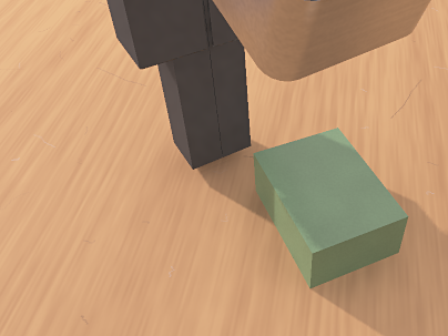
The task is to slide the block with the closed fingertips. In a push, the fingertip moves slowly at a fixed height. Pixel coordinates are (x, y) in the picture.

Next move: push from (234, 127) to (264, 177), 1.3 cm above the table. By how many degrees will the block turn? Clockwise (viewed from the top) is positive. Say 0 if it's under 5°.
-12
